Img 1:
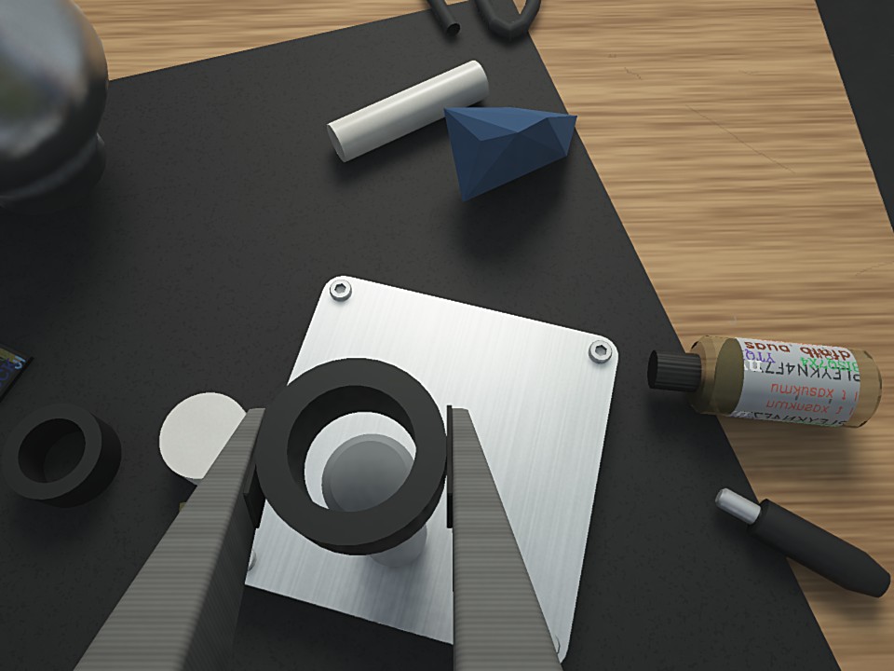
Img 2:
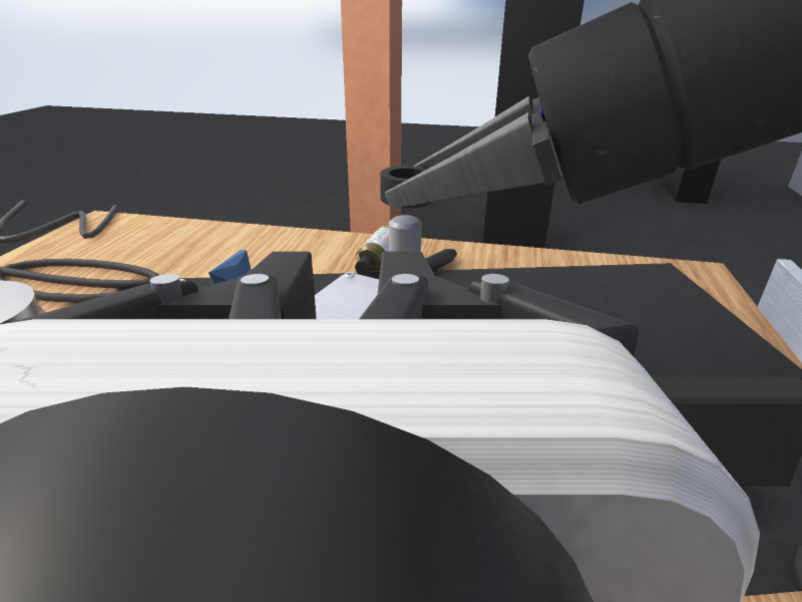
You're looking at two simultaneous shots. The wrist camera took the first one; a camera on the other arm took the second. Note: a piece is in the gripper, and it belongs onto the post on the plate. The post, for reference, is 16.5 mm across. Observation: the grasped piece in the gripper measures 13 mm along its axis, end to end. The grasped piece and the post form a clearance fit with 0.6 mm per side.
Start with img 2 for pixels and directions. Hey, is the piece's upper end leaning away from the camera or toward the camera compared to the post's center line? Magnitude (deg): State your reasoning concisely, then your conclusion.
If it were straight, the piece would be seen about 71° from end-on
It's seen about 71° from end-on
Its upper end leans 71 - 71 = 0°
=> 0 degrees
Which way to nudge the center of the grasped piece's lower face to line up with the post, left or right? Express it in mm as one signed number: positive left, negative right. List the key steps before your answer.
Leading end at x=406, y=199, post at x=405, y=219
Gap along the axis ≈ 10.6 mm
Pushed straight on, it lands at x=406, y=219
Its miss has a component of 1.1 px right
Scale that way ≈ 2.0 px/mm
Offset = 1.1 / 2.0 = 0.6 mm
=> 0.6
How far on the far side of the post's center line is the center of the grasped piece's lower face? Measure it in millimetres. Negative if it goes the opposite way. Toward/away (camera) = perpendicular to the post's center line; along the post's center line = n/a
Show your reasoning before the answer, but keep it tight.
Img 2: leading end at x=406, y=199, post at x=405, y=219
Img 1: leading end at x=361, y=467, post at x=368, y=478
Let g be the gap along the axis, d the offset away from img 2's camera, and s the offset to the right in img 2
s ≈ 0.6 mm
In img 2 it looks 9.9 mm out along the axis: 0.93 g + 0.35 d = 9.9
In img 1 it looks -0.2 mm across the axis (right is positive): 0.96 d - 0.27 s = -0.2
Solving: g = 10.7 mm, d = 0.0 mm
=> 0.0
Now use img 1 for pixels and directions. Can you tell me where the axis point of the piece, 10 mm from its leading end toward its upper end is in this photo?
x=354, y=451
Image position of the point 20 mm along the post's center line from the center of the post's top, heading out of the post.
x=354, y=448
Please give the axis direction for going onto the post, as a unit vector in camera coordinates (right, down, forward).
[0.00, 0.41, 0.91]
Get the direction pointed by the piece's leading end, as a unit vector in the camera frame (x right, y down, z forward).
[0.00, 0.40, 0.92]
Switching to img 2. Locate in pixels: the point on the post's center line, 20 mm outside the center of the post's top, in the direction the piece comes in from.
x=406, y=180
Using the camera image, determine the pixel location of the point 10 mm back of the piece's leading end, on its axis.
x=407, y=179
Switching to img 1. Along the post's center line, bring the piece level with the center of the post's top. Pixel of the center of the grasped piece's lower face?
x=369, y=481
